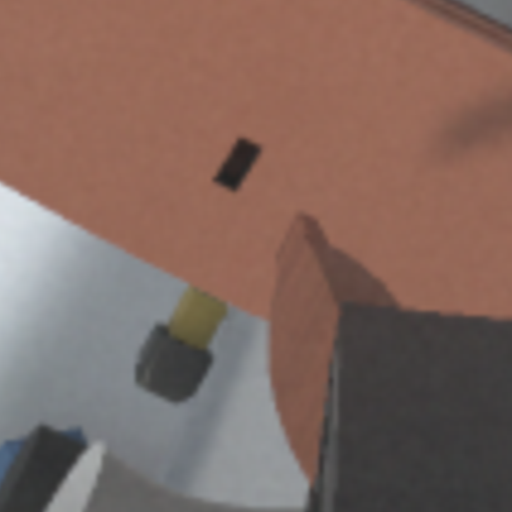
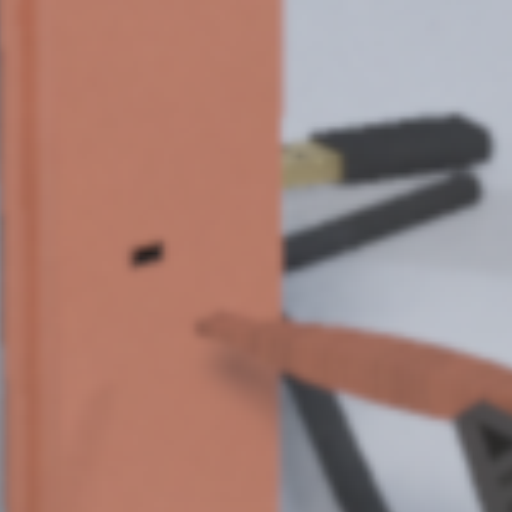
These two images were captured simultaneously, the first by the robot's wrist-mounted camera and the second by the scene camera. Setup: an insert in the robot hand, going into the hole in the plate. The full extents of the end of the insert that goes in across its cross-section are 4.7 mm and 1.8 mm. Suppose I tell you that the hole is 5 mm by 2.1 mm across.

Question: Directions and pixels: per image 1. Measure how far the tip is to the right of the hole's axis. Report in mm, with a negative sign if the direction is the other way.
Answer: 5.3

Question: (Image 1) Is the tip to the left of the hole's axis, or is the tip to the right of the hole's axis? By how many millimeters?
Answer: Right, 5.3 mm

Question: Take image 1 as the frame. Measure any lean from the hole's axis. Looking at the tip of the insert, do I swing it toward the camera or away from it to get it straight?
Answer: Toward

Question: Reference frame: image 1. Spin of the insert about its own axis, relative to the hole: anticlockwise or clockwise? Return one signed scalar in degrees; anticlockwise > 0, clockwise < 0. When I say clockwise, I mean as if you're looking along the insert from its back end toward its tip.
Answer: 3.1

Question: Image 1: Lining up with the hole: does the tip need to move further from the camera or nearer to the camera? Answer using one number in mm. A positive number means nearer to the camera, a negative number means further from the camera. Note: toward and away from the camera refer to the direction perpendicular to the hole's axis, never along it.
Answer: 2.4

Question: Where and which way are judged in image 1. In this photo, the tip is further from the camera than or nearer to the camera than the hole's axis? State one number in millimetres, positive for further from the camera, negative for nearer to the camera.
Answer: 2.4

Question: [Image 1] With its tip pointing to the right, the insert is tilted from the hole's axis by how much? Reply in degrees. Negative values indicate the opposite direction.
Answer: -4.3
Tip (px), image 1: [295, 237]
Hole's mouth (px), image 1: [237, 164]
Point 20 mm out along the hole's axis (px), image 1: [228, 251]
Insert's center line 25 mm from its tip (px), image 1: [329, 327]
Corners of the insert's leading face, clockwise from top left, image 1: [297, 210], [317, 218], [293, 265], [274, 257]
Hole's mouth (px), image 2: [147, 255]
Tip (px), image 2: [207, 322]
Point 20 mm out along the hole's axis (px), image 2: [255, 294]
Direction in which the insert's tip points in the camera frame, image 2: [-0.72, -0.24, 0.65]
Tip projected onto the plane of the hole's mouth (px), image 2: [148, 300]
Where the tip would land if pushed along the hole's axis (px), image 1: [295, 191]
